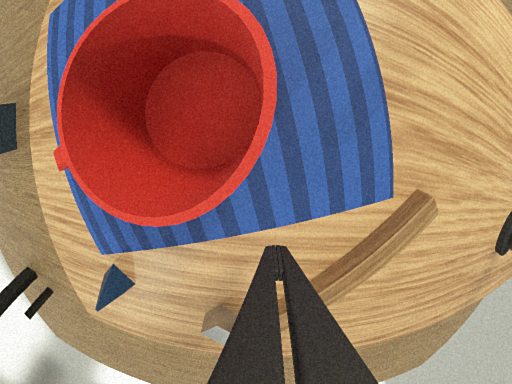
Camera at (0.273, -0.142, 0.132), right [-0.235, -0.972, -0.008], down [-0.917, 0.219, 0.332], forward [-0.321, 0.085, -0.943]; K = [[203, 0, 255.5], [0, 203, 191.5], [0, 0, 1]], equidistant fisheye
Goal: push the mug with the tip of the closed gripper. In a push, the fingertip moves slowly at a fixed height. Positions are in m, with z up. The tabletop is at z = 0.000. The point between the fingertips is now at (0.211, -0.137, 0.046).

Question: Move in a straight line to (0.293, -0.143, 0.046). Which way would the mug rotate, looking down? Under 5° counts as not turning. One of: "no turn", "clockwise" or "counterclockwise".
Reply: counterclockwise

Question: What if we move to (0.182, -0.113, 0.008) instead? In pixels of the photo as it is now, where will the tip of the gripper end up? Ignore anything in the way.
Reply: (248, 257)
